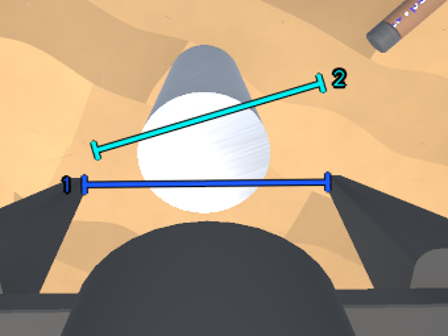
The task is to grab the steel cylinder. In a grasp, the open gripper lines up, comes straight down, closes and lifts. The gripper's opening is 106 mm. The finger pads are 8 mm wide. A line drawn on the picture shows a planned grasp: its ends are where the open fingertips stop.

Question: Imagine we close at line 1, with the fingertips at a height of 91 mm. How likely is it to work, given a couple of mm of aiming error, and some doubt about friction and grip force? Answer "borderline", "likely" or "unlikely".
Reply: unlikely
